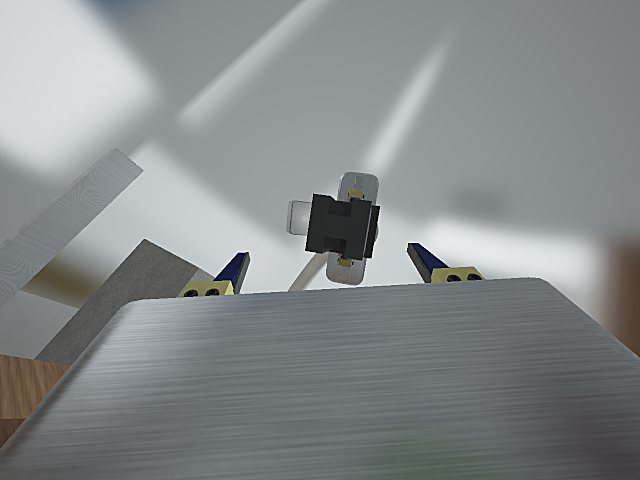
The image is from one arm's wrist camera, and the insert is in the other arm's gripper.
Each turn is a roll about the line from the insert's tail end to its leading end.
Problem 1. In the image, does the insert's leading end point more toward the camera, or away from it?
toward
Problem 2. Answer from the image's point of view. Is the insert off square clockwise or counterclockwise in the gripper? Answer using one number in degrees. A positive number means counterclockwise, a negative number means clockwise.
0
